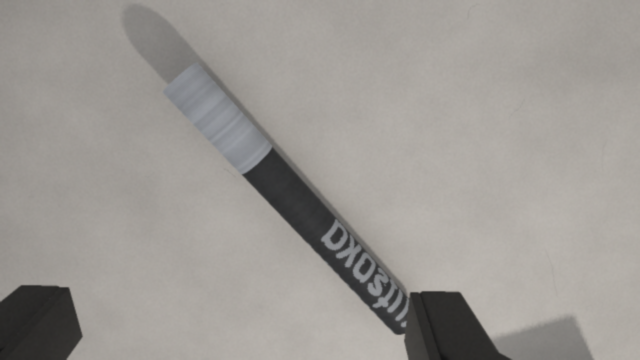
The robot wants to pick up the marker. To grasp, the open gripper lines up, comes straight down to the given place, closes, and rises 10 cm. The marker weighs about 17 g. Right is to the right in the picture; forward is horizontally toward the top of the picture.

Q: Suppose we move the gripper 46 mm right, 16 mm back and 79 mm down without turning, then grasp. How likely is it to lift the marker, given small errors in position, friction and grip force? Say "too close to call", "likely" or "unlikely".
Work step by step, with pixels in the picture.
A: Open fingertips: (304, 210) and (481, 212)
Their height above the table: 7 mm
Way in: a finger hits the marker at (298, 216).
Answer: unlikely

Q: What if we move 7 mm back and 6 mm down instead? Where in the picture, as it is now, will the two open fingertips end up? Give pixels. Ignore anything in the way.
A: (98, 318) and (398, 322)
